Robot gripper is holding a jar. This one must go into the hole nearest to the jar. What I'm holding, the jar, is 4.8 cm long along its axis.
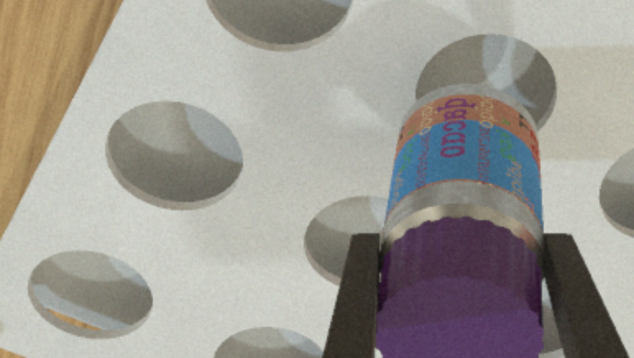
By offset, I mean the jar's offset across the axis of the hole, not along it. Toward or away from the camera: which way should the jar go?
Toward the camera
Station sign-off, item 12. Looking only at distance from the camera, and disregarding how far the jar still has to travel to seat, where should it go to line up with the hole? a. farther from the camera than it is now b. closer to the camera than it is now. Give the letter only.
b
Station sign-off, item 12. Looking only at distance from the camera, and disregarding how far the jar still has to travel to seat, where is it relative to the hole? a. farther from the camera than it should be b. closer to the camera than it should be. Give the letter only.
a
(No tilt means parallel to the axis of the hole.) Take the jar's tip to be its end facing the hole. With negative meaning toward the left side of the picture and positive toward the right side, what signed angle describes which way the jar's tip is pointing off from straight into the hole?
+5°
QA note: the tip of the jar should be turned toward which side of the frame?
Left
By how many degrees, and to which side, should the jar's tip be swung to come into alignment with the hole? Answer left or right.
5 degrees, left
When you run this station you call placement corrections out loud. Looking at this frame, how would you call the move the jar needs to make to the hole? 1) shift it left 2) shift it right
2
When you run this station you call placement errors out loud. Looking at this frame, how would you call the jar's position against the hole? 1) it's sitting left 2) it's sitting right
1
